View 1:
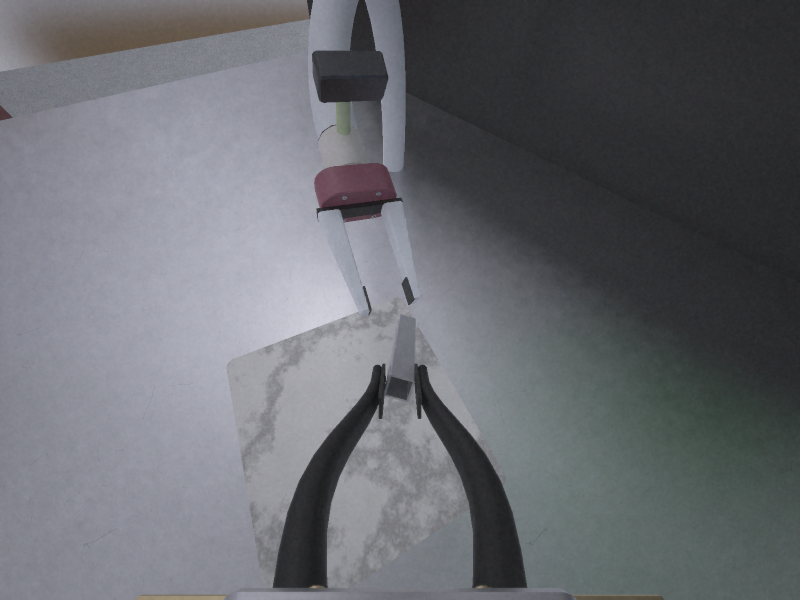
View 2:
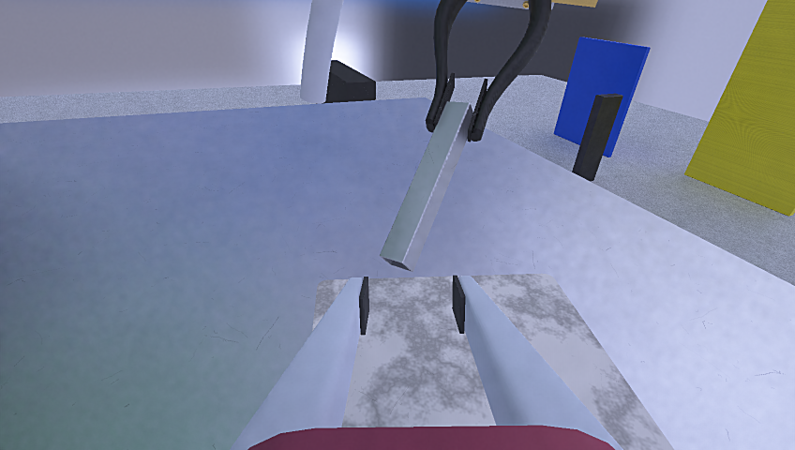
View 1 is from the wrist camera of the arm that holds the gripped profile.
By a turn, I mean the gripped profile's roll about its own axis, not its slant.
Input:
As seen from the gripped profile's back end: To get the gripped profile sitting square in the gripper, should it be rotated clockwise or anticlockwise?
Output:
Anticlockwise
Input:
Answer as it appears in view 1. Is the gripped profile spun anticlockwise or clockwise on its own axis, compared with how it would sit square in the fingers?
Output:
Clockwise
